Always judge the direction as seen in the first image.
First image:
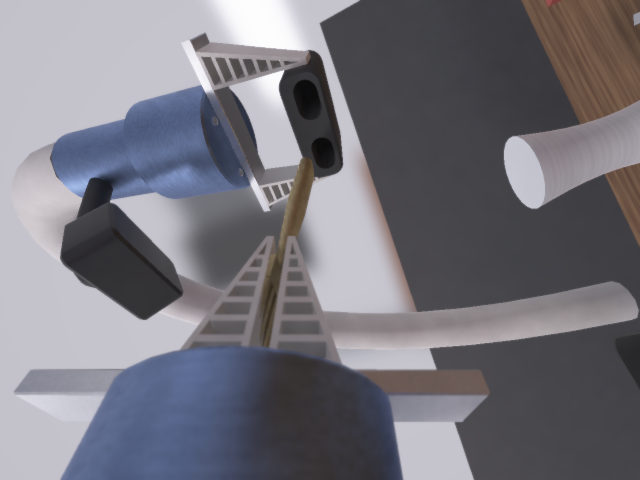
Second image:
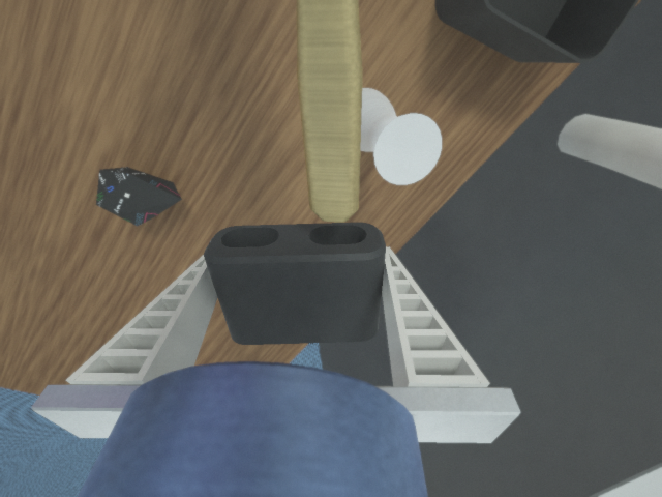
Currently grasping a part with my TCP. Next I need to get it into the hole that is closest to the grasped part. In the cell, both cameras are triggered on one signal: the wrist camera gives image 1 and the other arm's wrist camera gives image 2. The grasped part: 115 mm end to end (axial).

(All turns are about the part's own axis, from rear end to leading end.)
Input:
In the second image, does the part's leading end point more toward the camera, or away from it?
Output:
away

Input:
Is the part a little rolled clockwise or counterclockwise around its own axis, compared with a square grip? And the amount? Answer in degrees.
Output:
counterclockwise, 6.4°

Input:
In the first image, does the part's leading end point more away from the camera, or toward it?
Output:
away
